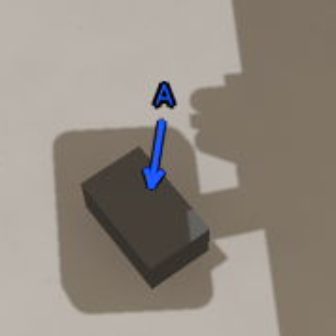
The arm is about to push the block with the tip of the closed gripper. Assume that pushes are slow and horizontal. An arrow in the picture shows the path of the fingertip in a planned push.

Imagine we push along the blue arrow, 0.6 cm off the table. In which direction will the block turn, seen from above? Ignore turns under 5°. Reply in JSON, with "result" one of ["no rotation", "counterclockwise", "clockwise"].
{"result": "counterclockwise"}
